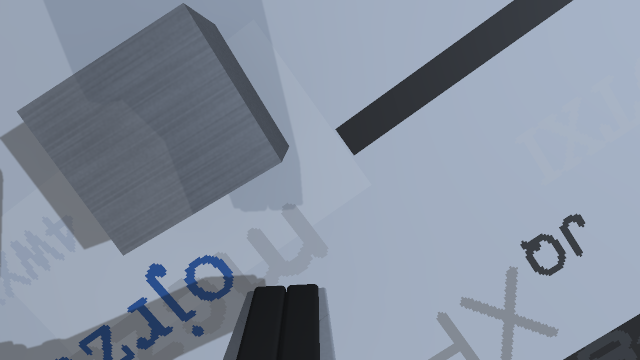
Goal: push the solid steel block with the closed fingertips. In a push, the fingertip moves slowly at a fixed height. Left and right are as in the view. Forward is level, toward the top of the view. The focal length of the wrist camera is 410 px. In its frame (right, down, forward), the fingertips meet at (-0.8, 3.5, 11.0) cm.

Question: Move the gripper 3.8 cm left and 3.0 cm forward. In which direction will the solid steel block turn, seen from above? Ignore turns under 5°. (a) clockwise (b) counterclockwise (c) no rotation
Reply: a
